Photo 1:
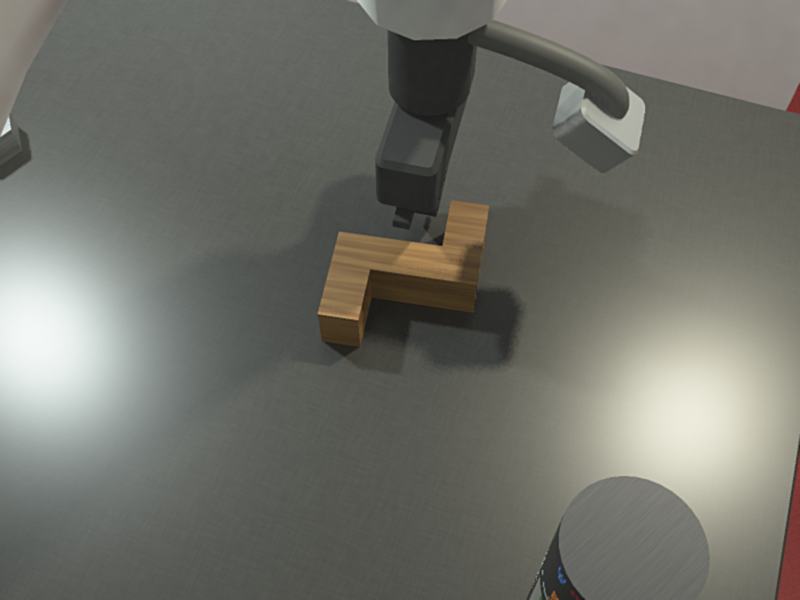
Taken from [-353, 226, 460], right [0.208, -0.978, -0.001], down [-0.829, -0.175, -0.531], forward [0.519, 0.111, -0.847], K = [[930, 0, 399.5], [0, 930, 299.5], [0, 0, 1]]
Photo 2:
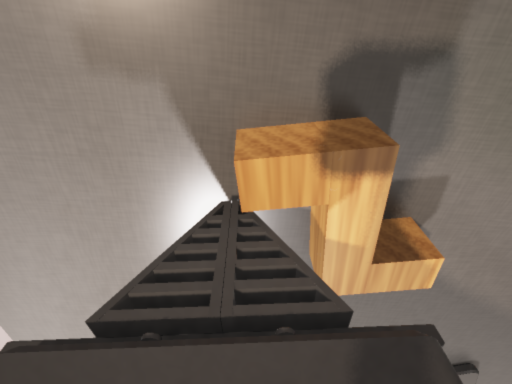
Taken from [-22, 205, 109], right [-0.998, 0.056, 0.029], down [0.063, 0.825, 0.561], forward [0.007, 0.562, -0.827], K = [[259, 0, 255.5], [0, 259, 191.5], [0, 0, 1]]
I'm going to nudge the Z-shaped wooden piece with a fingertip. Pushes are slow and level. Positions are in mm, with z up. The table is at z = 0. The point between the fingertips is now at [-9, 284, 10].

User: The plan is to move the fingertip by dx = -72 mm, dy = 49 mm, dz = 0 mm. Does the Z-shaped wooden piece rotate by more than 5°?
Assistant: Yes

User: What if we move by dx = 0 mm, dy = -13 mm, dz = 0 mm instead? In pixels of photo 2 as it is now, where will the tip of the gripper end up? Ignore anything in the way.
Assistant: [230, 191]
